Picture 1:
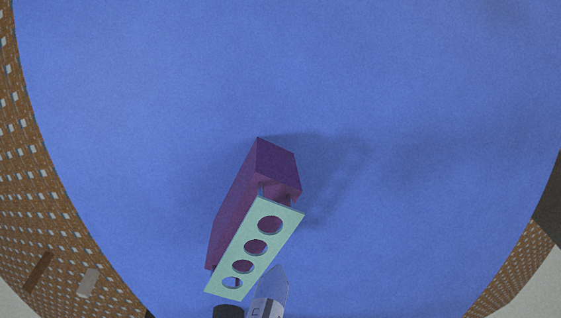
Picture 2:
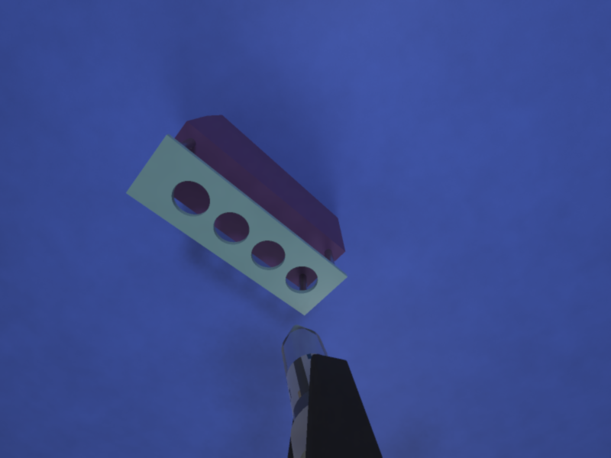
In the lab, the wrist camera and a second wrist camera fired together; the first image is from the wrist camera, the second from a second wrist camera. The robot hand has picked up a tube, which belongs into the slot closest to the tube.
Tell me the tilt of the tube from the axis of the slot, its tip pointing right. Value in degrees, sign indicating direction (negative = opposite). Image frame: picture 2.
-8.8
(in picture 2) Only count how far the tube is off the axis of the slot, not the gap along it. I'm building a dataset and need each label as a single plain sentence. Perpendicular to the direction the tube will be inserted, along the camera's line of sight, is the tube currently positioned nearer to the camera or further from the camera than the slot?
It is positioned further from the camera.
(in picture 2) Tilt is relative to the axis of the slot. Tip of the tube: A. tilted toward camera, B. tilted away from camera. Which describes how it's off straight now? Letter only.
B
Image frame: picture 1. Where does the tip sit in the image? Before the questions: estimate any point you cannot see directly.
[278, 266]
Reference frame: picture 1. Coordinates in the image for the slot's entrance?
[270, 225]
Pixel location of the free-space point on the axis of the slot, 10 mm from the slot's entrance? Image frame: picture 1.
[271, 235]
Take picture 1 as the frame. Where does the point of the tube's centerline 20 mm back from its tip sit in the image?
[272, 291]
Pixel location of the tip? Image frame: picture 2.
[296, 328]
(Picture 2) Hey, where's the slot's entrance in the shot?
[301, 280]
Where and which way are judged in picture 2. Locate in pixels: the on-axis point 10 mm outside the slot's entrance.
[302, 291]
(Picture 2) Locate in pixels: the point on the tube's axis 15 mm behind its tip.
[302, 347]
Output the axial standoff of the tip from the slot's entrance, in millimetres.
35.2
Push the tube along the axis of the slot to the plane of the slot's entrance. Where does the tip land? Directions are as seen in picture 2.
[296, 283]
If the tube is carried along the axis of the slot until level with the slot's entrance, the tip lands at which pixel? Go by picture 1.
[274, 228]
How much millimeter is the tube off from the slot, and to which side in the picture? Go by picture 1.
2.5 mm to the right
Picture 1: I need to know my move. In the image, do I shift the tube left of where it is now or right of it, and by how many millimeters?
Left of it, 2.5 mm
